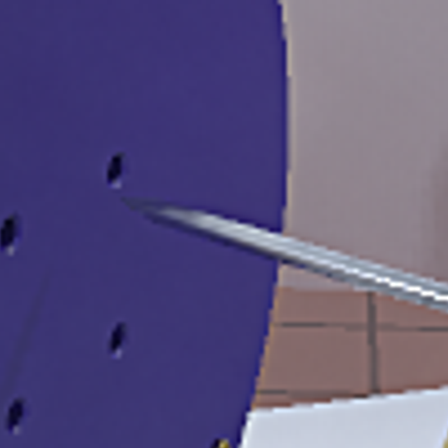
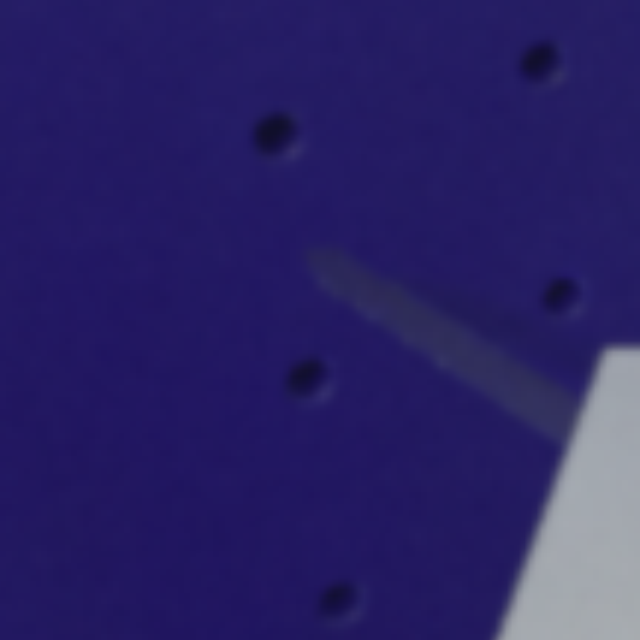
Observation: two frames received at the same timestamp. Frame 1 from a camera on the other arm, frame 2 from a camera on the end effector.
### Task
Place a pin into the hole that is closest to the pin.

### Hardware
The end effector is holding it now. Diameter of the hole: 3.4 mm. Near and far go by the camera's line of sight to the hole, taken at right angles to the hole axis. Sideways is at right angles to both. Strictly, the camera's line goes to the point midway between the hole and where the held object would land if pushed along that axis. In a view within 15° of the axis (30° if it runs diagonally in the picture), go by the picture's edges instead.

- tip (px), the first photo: (120, 199)
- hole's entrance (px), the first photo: (117, 170)
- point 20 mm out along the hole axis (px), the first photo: (275, 204)
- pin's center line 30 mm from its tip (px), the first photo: (382, 279)
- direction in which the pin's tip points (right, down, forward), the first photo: [-0.96, -0.26, 0.13]
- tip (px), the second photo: (307, 250)
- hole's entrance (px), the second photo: (278, 138)
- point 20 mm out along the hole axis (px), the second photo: (356, 270)
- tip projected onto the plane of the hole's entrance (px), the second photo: (290, 221)
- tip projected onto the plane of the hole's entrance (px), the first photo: (84, 190)
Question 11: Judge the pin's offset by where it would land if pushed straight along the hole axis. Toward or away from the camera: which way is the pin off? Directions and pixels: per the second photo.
Away from the camera
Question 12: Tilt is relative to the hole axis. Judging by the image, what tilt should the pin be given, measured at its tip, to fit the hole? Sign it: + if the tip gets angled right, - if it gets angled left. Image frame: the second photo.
13°
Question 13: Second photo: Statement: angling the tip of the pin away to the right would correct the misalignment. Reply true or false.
true
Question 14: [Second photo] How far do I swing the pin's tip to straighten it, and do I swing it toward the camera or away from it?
7°, toward the camera
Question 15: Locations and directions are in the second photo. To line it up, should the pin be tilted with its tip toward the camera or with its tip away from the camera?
Tilt it 7° with its tip toward the camera.
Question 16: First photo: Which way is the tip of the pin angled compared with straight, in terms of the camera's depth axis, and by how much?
Toward the camera, 14°
